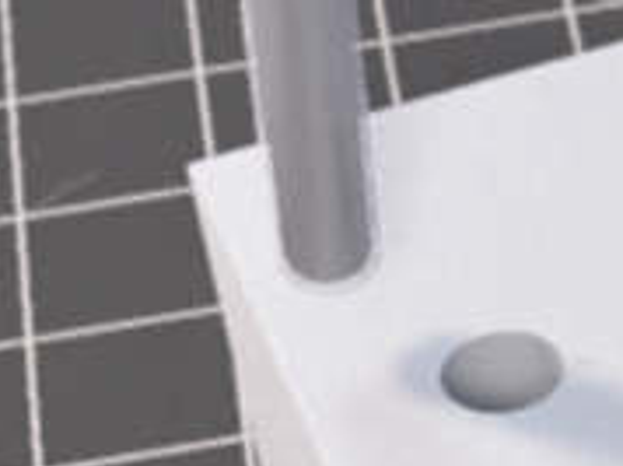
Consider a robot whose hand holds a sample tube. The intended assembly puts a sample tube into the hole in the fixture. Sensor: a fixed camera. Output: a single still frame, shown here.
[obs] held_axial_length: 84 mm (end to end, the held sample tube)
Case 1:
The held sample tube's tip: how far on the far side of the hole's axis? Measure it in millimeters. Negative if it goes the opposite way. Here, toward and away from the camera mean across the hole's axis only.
9
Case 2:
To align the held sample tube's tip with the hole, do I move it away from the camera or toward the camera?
toward
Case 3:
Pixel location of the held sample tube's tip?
[329, 263]
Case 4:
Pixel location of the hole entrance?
[502, 371]
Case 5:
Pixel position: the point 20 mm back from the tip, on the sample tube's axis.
[306, 74]
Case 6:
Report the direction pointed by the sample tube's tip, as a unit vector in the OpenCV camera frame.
[-0.04, 0.63, 0.78]
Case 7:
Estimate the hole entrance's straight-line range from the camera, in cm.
32.0 cm
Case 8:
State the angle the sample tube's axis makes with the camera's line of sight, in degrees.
48.0°
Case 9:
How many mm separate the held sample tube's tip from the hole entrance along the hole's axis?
7 mm
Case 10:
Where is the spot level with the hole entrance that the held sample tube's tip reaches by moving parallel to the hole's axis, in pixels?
[343, 331]
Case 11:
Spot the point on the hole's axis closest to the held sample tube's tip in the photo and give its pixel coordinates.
[490, 303]
